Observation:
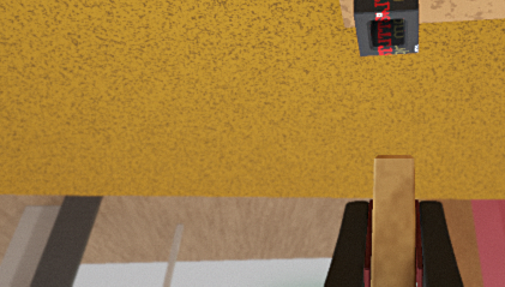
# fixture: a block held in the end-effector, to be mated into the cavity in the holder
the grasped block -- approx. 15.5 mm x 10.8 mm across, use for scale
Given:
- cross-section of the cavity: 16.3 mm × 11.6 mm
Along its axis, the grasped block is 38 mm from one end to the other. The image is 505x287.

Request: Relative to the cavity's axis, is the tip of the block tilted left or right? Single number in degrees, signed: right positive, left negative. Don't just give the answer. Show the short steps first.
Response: Tip at [394, 159]
20 mm back along its center line: [393, 239]
If it were straight, that would be at [398, 237]
The difference has a component of 4.6 px left
At about 3.89 px/mm, that's 4.6 / 3.89 = 1.2 mm
Its tail end leans asin(1.2 / 20) = 3° that way, so its tip points right
So: +3
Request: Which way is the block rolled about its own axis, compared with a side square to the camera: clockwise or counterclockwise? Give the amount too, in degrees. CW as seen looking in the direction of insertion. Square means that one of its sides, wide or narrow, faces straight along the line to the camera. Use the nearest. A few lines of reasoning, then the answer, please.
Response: Across its tip, its midline runs from [378, 159] to [410, 159]
Square to the camera, that would run from [378, 159] to [410, 159]
So it's rolled about 0°
So: 0°
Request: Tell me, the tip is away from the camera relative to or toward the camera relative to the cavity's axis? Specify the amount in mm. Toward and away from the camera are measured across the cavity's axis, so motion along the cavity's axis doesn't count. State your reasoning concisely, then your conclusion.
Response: Tip at [394, 159], cavity at [387, 35]
Gap along the axis ≈ 41.7 mm
Pushed straight in, it lands at [388, 36]
Its miss has a component of 1.5 px away from the camera
Scale that way ≈ 1.67 px/mm
Offset = 1.5 / 1.67 = 0.9 mm
So: away, 0.9 mm
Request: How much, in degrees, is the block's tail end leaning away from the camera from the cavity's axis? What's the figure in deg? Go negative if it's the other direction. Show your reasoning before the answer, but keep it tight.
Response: Tip at [394, 159]
20 mm back along its center line: [393, 239]
If it were straight, that would be at [398, 237]
The difference has a component of 3.1 px away from the camera
At about 0.83 px/mm, that's 3.1 / 0.83 = 3.7 mm
Its tail end leans asin(3.7 / 20) = 11° that way, so its tip points toward the camera
So: +11
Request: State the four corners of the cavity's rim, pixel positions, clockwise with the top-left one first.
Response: [369, 21], [404, 19], [405, 47], [372, 49]
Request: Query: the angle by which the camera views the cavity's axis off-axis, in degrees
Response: 56°
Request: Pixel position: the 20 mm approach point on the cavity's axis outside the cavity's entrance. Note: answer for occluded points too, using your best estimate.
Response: [390, 88]
